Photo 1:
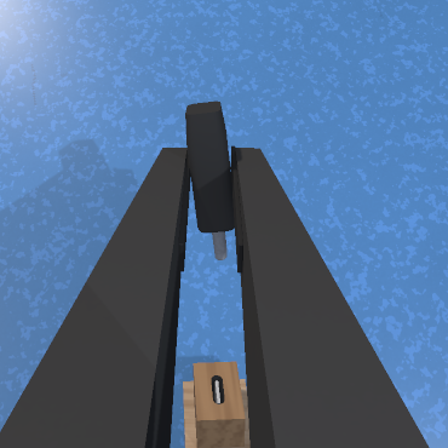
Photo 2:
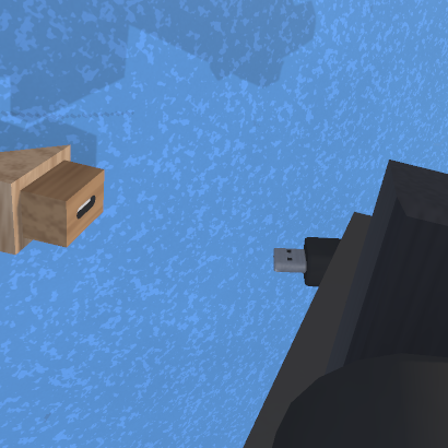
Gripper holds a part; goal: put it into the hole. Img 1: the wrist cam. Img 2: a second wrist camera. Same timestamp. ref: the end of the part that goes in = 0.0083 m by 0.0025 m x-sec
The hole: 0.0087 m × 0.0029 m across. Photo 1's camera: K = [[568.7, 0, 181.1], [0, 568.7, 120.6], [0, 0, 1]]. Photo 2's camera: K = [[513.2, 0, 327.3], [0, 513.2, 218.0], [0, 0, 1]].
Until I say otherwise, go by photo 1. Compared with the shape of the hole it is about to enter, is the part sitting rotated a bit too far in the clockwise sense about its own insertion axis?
Yes
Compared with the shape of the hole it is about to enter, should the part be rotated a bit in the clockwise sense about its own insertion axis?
No
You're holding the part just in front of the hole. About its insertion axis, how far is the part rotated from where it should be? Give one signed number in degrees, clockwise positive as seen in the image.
+5°
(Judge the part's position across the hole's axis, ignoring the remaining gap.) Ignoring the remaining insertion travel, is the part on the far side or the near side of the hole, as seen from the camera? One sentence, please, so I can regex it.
It is on the near side.
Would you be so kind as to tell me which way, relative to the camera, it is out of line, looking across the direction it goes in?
Toward the camera
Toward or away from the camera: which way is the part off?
Toward the camera
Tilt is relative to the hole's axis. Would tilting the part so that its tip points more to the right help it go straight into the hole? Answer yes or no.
no
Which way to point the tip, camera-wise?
Away from the camera.
